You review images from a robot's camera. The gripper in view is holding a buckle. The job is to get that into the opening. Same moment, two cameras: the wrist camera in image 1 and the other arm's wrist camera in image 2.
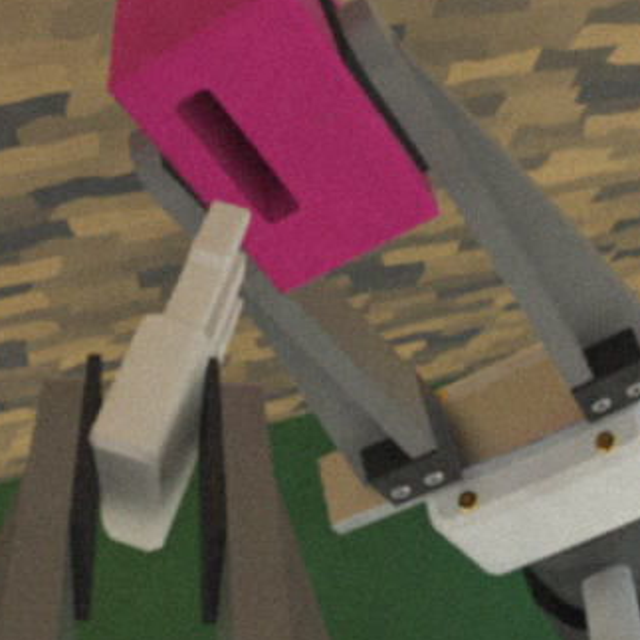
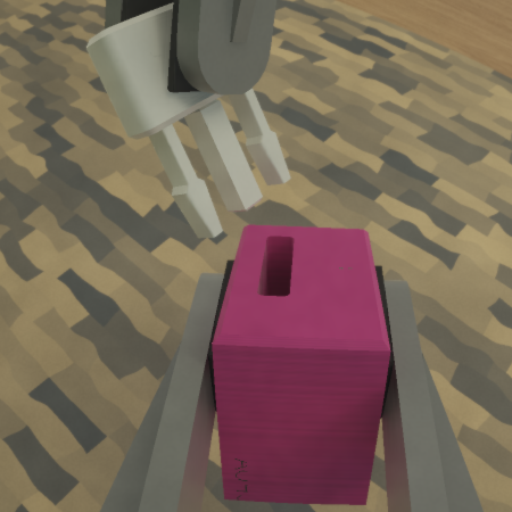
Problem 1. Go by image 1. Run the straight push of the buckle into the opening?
No. Tilt the buckle's back end 21° right and 11° closer to the camera, pivoting on its tip. Roll it 37° counterclockwise, as seen from its back end. Shift the buckle 2.5 mm right and 6.3 mm closer to the camera. Then push it straight in.

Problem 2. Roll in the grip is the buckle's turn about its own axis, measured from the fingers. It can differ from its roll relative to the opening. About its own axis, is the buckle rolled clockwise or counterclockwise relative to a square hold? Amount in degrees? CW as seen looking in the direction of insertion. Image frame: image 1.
Counterclockwise, 2°

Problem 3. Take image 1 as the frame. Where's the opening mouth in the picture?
[239, 159]

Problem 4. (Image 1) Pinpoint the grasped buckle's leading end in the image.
[228, 257]

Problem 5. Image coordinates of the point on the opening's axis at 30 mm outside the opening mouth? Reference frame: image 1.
[252, 307]

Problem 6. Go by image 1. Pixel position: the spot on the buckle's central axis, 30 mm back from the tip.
[146, 453]

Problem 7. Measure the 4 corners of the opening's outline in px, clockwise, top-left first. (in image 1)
[171, 107], [206, 85], [302, 208], [269, 226]

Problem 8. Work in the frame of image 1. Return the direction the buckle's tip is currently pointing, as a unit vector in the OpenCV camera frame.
[0.35, -0.78, 0.51]

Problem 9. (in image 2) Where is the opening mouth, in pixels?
[277, 263]

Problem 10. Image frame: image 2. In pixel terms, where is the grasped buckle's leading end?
[246, 206]

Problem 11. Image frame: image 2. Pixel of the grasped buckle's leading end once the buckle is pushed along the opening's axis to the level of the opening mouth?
[247, 272]

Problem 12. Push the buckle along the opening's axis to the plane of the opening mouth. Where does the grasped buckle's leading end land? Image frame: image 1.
[224, 198]
